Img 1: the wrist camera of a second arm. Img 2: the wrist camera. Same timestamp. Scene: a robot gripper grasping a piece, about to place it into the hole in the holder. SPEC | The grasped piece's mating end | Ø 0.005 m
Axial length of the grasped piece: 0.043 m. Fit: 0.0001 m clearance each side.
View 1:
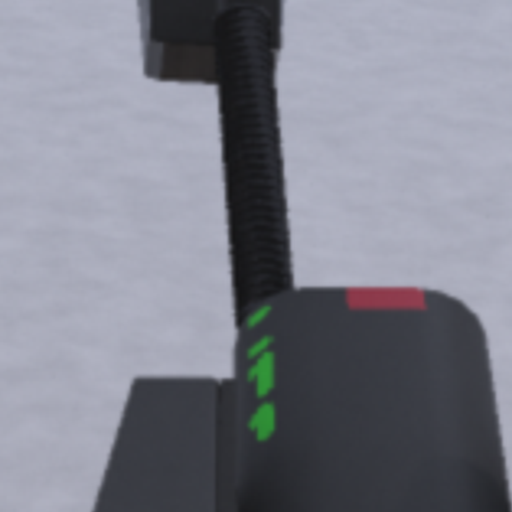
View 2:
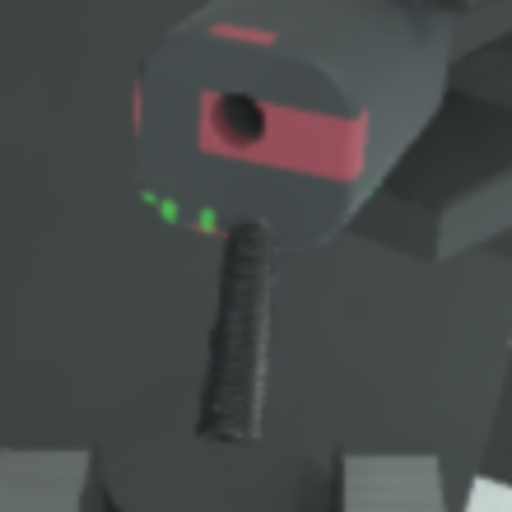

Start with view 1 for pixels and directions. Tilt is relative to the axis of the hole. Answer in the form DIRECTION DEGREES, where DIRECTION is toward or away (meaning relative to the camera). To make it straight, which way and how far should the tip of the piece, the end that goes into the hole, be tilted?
toward 17
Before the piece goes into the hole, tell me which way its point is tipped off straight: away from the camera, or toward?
Away
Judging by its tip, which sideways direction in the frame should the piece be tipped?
Left
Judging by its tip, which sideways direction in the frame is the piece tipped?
Right
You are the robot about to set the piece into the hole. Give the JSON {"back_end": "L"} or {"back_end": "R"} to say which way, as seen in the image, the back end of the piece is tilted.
{"back_end": "L"}
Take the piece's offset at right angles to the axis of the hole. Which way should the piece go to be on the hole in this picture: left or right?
right
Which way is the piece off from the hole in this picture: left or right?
left
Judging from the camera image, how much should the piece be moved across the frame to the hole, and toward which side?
8.7 mm toward the right
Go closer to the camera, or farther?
Farther.
